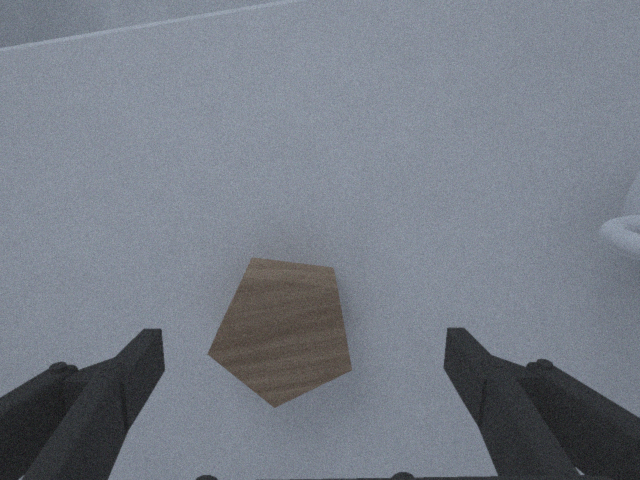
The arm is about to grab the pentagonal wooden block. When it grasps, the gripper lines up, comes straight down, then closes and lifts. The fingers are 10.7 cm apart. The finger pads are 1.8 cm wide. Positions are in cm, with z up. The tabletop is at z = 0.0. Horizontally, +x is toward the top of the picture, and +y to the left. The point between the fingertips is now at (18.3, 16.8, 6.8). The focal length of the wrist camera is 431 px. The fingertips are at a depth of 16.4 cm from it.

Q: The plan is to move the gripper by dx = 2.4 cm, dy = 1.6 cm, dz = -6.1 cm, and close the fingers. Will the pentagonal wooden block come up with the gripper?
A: No.

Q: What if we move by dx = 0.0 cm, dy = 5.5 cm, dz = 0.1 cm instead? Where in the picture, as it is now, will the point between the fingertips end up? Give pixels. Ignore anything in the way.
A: (157, 353)

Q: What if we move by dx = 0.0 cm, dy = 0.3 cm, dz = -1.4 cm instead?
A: (299, 332)

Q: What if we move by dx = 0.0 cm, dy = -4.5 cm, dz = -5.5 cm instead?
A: (395, 294)

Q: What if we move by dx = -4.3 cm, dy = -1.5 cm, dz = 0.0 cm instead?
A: (343, 444)

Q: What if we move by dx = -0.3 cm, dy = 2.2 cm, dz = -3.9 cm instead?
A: (258, 315)

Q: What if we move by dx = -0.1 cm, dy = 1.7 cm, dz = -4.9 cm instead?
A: (270, 302)

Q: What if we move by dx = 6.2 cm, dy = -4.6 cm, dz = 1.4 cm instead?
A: (449, 192)
